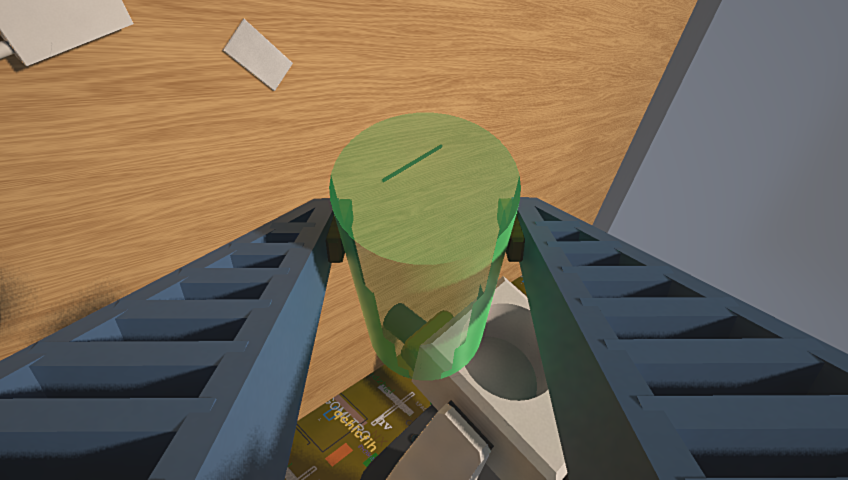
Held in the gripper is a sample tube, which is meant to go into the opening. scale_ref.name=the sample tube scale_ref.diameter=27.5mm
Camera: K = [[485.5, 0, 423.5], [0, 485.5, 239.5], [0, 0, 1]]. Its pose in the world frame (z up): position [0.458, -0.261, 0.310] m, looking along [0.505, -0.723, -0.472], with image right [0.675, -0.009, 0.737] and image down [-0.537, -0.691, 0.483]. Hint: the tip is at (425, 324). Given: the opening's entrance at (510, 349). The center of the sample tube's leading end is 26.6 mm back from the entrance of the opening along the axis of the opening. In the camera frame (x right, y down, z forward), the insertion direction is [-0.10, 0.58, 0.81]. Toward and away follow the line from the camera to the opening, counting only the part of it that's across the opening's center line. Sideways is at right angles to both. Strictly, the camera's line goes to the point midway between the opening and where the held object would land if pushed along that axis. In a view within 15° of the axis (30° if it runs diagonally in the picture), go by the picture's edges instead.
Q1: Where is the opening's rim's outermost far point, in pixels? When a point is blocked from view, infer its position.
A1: (526, 308)
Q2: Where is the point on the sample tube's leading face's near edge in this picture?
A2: (403, 370)
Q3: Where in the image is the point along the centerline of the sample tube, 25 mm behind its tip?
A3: (425, 278)
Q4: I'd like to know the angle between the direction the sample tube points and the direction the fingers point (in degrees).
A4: 62.6
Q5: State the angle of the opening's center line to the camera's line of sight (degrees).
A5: 27.9
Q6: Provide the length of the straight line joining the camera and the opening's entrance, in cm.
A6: 15.1 cm
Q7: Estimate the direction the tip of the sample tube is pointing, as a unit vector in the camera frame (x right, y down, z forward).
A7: [0.00, 0.52, 0.85]
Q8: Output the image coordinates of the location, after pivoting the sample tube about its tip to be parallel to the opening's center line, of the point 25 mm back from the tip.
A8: (438, 269)
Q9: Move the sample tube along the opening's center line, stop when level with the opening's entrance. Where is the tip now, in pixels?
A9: (415, 365)
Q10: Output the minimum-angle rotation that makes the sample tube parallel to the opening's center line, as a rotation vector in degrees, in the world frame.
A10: [1, 1, -7]
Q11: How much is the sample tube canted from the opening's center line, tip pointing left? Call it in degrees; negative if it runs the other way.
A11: -3.7
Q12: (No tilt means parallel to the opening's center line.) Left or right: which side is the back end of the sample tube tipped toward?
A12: Left
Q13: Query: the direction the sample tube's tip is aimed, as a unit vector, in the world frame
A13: [0.16, -0.98, -0.15]
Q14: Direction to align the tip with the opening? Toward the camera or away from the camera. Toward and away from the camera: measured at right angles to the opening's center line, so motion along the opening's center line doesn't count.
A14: Away
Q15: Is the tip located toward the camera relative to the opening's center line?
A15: Yes
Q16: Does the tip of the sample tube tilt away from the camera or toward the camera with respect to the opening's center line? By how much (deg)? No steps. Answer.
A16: 6.6° away
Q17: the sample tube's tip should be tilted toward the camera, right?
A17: yes
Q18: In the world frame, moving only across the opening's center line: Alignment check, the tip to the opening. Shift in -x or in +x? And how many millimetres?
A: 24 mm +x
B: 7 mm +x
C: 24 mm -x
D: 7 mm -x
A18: A
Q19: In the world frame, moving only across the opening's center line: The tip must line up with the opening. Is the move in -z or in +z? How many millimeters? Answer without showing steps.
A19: 16 mm +z
